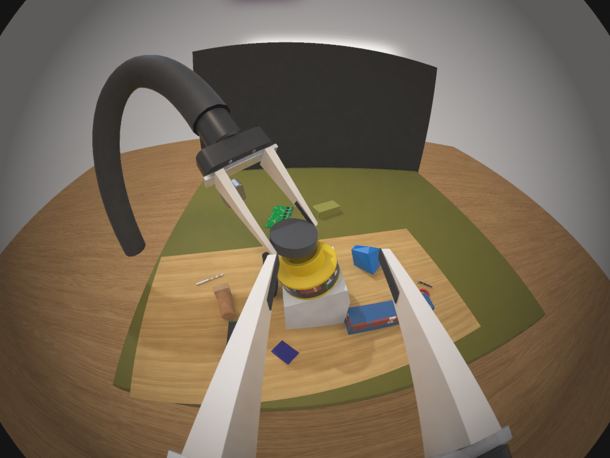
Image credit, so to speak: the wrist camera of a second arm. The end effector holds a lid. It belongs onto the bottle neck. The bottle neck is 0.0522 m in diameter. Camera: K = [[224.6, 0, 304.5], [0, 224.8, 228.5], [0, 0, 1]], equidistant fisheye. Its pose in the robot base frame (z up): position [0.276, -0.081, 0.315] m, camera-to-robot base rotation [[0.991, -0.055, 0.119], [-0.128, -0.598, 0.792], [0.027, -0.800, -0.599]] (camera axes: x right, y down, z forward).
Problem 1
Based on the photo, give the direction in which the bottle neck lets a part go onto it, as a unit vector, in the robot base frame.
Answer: [0.29, 0.00, -0.96]
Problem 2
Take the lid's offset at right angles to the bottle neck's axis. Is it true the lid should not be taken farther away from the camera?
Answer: Yes
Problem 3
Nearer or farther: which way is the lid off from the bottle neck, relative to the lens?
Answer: Farther
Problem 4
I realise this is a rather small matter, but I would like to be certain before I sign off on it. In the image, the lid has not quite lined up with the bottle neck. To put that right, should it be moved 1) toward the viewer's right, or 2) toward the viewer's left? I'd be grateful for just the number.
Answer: 1
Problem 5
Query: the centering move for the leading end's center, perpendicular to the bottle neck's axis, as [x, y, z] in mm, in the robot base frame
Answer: [4.9, -4.3, 1.5]
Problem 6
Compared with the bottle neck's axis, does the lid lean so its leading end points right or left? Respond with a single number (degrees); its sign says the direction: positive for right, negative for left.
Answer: -17
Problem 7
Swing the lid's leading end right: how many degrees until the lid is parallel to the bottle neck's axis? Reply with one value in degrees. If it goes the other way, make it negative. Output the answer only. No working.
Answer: +17
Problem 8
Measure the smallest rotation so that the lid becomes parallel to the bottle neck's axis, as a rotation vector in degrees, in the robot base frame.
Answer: [-1, -18, 0]
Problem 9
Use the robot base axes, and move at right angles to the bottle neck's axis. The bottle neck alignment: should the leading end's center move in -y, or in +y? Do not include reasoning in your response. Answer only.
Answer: -y
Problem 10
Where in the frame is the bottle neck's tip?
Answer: (300, 250)
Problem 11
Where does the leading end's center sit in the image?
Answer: (293, 241)
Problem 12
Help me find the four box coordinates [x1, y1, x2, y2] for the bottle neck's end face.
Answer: [281, 236, 320, 266]
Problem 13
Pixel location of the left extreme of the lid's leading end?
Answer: (270, 245)
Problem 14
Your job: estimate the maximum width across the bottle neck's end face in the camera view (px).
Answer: 40 px
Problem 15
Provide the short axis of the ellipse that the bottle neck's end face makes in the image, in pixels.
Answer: 27 px
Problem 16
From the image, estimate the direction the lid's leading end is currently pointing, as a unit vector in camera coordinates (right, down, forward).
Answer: [-0.05, 0.79, 0.61]
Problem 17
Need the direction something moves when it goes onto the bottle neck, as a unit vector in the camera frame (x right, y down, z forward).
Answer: [0.26, 0.75, 0.61]
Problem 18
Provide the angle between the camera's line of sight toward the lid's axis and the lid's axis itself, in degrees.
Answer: 49°
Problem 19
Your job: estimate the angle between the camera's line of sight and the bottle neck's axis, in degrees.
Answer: 48°
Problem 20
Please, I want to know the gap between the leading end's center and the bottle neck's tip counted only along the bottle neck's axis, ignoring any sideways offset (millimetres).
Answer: 13.6 mm
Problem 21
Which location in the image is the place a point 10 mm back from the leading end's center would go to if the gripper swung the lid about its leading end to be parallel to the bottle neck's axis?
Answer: (291, 235)
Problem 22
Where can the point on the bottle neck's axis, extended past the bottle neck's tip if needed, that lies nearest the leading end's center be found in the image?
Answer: (297, 242)
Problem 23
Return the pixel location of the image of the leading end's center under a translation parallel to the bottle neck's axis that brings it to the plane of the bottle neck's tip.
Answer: (296, 249)
